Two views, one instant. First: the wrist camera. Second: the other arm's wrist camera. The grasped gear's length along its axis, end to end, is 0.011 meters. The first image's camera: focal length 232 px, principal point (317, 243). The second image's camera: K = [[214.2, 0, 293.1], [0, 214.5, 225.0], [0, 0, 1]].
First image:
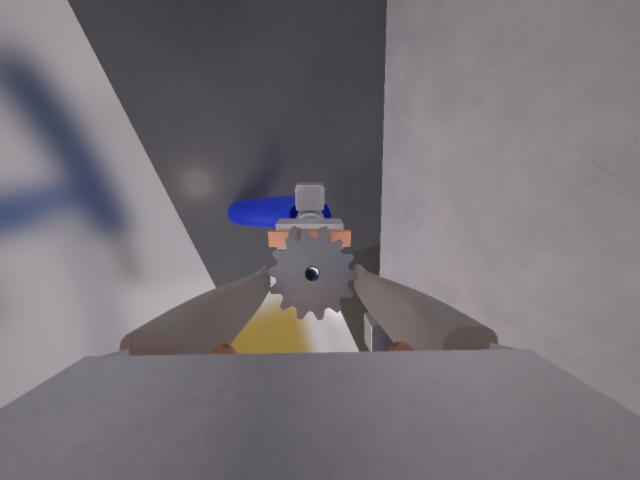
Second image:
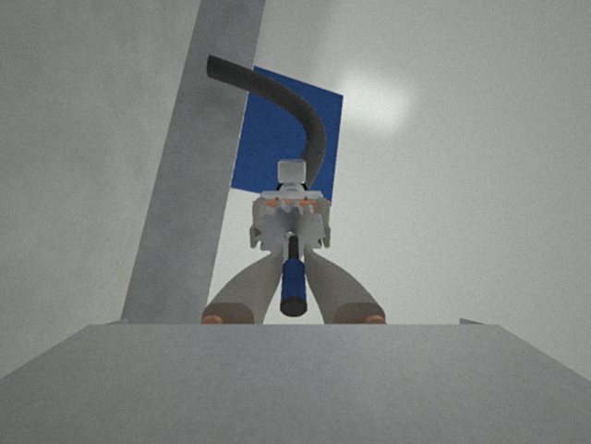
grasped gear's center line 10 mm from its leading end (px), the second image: (290, 229)
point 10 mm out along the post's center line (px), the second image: (293, 231)
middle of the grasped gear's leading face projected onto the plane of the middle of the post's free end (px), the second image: (290, 238)
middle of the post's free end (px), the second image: (293, 239)
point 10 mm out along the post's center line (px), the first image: (307, 275)
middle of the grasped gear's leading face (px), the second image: (290, 237)
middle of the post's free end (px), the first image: (308, 276)
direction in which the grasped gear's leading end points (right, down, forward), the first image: [-0.02, 0.18, 0.98]

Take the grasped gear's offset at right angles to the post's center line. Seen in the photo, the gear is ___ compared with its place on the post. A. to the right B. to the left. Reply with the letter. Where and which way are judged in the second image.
B

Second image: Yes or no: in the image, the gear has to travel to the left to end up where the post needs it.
No
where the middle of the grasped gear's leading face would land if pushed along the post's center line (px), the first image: (312, 274)
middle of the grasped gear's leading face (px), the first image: (312, 274)
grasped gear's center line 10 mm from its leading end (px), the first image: (312, 273)

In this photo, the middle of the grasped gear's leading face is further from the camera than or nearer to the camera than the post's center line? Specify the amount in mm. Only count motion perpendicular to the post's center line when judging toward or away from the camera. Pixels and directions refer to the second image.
0.9 mm nearer
